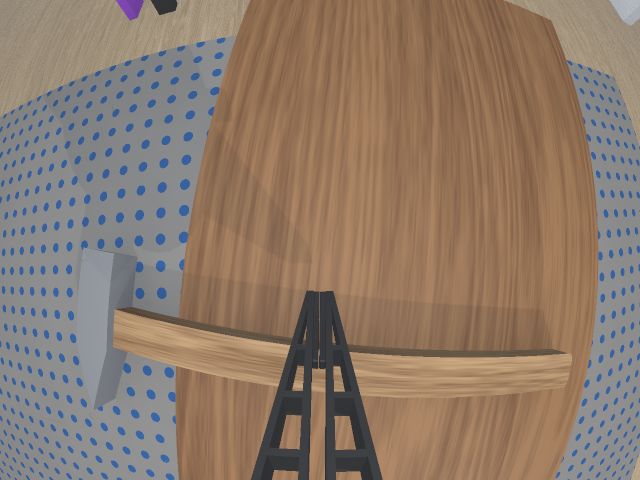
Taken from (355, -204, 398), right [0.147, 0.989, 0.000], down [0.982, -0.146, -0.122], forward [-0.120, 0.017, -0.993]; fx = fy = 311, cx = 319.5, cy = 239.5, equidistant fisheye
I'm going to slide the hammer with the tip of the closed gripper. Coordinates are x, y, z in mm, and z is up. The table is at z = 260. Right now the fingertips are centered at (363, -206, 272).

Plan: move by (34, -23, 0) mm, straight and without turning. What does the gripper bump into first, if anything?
The hammer

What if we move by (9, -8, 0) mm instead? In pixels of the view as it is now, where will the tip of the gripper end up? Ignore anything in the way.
(303, 320)

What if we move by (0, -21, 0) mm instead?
(269, 302)

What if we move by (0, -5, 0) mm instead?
(308, 297)
